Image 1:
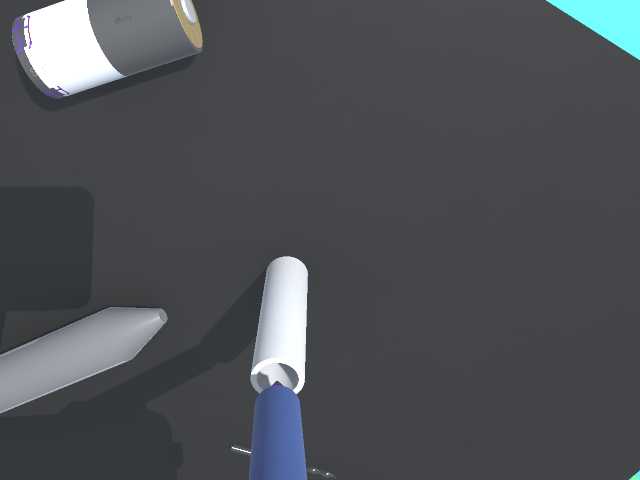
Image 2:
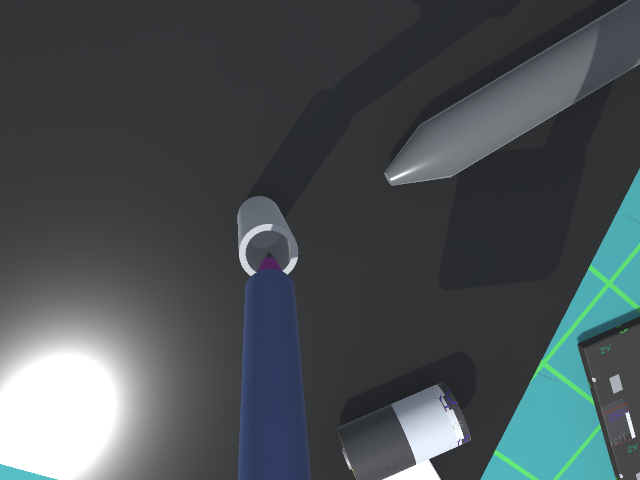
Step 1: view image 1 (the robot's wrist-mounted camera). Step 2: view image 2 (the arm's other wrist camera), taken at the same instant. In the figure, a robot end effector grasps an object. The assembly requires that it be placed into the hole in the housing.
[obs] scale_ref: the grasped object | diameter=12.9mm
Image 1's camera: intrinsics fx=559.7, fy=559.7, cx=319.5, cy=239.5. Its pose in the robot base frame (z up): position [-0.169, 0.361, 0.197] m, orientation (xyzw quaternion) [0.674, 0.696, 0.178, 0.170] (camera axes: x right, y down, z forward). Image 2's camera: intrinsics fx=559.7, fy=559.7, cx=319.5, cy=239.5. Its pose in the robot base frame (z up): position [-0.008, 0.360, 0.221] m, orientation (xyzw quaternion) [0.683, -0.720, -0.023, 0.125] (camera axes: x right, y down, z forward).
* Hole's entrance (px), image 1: (277, 379)
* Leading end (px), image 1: (277, 382)
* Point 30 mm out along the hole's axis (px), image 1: (270, 456)
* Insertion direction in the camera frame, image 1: [0.00, -0.48, 0.88]
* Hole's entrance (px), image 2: (268, 253)
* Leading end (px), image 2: (269, 254)
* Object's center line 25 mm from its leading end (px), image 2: (270, 309)
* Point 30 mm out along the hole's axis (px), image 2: (276, 281)
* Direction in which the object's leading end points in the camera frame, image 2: [-0.09, -0.52, 0.85]
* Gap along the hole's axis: 1.7 mm
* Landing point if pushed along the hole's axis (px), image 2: (268, 253)
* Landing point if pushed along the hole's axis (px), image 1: (277, 379)
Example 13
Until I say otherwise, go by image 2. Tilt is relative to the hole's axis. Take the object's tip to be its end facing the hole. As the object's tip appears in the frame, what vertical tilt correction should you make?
Tip tilted down
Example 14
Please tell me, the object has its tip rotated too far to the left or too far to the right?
Too far to the right.
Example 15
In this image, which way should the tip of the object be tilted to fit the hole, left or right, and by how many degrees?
Left, 3 degrees
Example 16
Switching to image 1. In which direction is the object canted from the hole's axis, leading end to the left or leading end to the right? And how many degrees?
2 degrees left
